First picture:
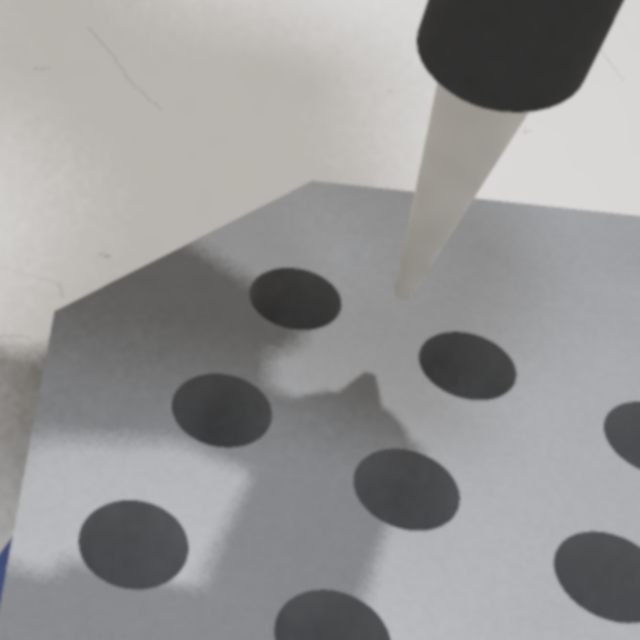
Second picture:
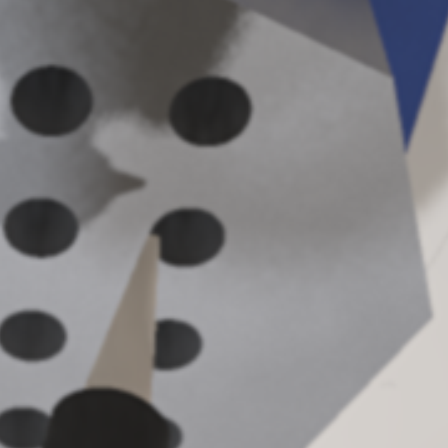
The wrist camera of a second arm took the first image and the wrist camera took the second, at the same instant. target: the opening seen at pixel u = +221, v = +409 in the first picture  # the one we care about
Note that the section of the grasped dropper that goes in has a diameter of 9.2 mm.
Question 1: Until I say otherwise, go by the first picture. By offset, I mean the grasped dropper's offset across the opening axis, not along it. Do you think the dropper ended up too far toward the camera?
No
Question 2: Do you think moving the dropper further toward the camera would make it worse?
No
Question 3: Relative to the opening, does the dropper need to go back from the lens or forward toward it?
Forward toward the lens, 11.9 mm.
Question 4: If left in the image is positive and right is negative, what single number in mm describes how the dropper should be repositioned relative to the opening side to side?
+15.5 mm
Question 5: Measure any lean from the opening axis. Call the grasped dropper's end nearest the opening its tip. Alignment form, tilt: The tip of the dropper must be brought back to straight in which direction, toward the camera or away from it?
The tip must be brought back 11° toward the camera.
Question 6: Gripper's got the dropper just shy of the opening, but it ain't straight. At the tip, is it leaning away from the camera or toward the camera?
Away
